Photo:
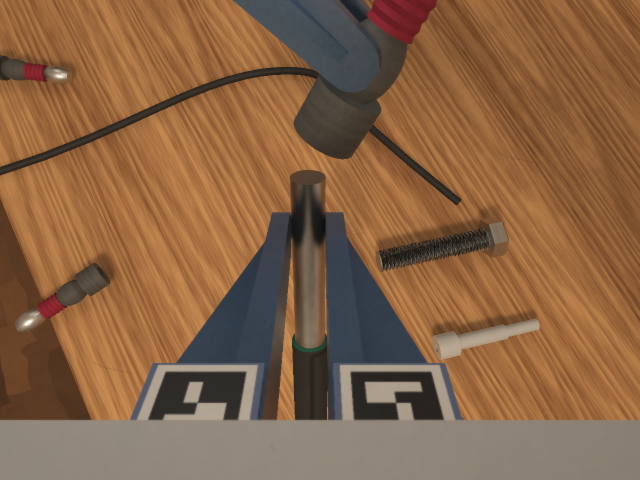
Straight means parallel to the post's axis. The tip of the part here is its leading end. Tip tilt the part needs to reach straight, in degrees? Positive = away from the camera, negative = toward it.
-6.7°
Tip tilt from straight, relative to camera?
6.7° away from the camera.
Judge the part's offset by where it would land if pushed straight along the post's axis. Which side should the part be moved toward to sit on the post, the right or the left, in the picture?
left
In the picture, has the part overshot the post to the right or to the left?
It has overshot to the right.
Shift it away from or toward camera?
Toward
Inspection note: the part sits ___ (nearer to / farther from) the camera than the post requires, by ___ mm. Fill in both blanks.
Farther from, 9 mm
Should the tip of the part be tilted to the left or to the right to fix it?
The tip should be tilted to the right.
